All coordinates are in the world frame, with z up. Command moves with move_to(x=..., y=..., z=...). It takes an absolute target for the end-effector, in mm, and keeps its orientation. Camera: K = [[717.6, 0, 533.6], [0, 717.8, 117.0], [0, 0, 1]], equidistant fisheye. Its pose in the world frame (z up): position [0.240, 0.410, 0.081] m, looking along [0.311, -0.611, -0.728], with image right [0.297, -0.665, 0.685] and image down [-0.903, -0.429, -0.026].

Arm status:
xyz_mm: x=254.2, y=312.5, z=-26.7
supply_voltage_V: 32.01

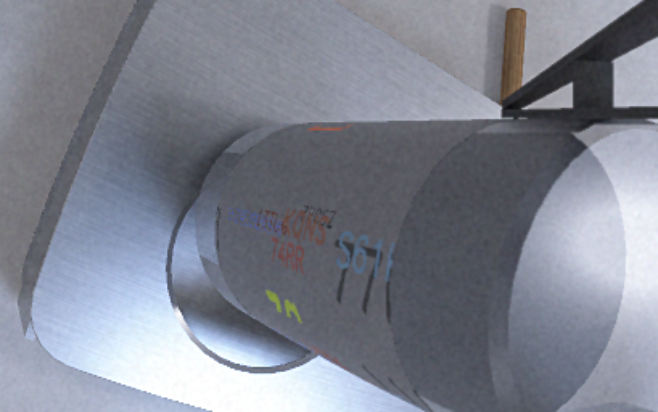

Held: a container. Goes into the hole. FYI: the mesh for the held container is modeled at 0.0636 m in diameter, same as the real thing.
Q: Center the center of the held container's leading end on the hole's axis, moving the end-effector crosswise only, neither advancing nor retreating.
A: move_to(x=238.7, y=309.6, z=-26.7)
